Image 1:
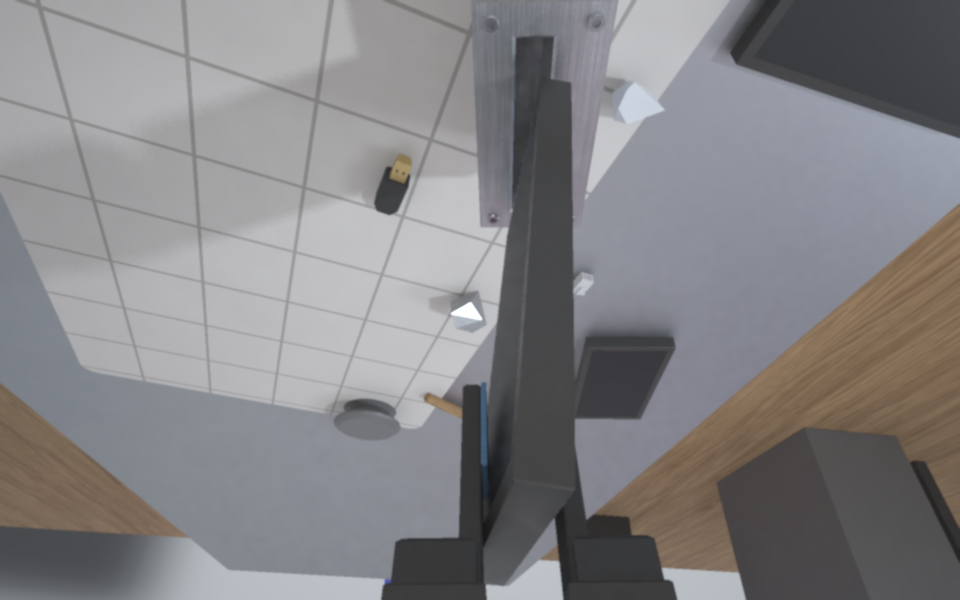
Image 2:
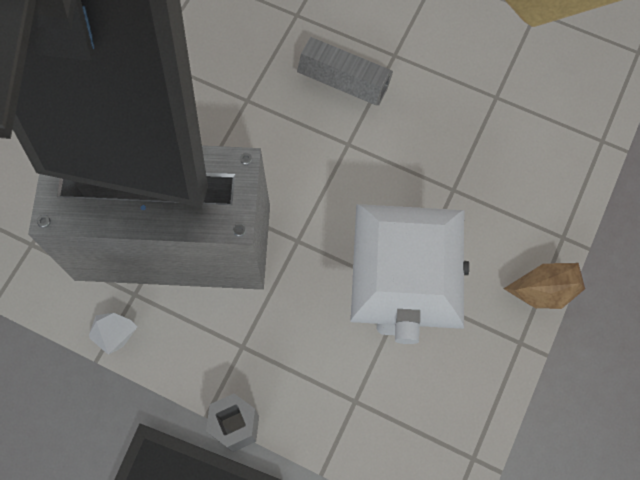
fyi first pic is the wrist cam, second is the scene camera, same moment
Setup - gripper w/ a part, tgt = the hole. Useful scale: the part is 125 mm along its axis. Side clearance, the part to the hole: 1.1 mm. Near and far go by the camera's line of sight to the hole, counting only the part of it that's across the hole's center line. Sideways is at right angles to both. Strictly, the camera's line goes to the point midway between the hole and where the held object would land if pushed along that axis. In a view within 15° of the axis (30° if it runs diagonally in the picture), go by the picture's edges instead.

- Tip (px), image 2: (122,180)
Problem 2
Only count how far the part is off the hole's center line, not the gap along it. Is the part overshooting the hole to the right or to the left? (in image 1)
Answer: right
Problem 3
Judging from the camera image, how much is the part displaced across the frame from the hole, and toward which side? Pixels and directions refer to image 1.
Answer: 1.1 mm toward the right
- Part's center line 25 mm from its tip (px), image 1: (531,215)
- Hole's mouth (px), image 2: (146,185)
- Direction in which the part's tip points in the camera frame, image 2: [-0.06, 0.41, 0.91]
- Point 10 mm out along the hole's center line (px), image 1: (530,154)
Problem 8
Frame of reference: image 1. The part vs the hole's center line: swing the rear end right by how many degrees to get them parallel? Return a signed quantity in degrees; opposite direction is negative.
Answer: 4
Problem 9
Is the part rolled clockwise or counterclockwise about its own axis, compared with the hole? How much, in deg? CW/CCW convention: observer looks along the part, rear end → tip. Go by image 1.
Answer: 9 deg clockwise
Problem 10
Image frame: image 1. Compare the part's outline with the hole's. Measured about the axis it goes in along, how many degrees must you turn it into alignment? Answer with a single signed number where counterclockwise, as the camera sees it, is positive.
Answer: +9 degrees
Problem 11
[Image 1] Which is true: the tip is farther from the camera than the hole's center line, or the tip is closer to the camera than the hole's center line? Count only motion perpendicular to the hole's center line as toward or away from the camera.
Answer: Farther
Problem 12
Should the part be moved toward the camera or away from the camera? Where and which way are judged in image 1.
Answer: toward the camera
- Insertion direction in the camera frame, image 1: [0.03, -0.79, 0.61]
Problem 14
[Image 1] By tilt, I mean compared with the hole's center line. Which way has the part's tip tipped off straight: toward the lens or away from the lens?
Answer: Away from the lens, by 4°.
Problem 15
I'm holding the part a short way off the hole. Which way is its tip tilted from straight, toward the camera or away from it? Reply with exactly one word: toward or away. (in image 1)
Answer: away
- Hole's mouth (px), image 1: (529,137)
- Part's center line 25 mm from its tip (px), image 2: (111,147)
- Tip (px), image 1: (534,169)
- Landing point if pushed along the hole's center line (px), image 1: (533,154)
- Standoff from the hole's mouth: 8.5 mm
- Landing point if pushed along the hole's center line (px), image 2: (127,188)
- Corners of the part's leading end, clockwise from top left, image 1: (541,76), (571,81), (529,239), (506,235)
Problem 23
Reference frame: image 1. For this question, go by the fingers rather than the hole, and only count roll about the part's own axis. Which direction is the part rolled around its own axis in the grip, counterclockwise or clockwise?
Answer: Clockwise
